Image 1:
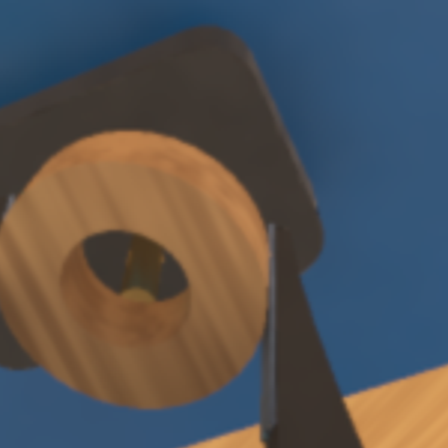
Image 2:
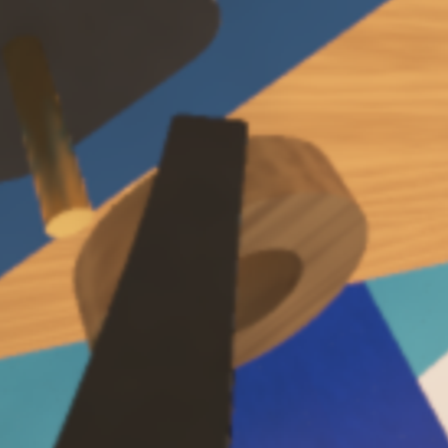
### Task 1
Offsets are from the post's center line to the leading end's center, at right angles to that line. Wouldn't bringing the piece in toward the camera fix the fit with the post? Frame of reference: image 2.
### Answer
Yes
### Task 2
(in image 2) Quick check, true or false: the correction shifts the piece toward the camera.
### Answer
True
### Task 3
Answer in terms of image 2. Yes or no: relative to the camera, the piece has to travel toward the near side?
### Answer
Yes
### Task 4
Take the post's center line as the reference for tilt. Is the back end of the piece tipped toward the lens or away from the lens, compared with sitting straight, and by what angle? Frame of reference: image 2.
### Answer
Toward the lens, 6.7°
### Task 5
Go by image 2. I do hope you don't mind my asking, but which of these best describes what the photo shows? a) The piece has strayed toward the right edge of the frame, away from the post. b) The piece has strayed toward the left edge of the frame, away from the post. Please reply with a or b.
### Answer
a
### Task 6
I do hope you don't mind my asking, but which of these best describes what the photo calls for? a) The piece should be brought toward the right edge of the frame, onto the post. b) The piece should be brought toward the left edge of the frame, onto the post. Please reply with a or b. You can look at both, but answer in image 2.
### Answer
b
